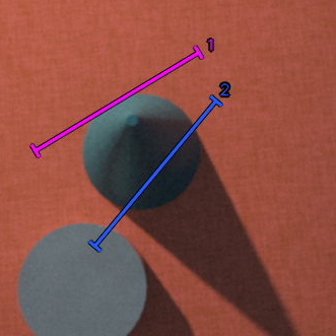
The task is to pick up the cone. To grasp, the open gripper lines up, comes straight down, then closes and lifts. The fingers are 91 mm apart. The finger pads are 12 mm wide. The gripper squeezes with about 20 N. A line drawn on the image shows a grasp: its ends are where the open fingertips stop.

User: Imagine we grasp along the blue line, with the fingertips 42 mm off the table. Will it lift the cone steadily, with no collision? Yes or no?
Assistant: No
